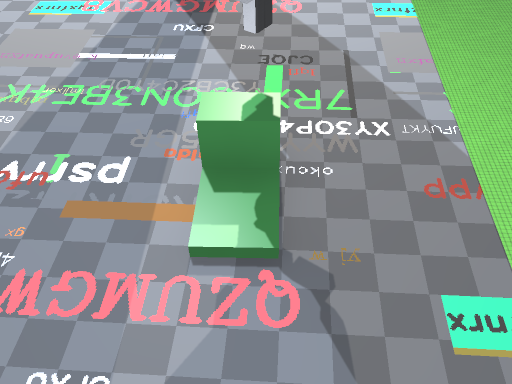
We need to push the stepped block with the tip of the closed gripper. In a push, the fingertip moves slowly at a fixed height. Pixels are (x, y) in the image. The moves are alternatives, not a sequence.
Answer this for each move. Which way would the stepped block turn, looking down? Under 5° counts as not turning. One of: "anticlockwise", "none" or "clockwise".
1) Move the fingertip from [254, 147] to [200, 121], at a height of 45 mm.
clockwise
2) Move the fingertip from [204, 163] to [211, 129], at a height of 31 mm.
clockwise
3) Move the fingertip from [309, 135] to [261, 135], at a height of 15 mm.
anticlockwise
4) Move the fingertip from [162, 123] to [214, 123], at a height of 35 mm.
clockwise
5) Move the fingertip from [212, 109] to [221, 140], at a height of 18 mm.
anticlockwise
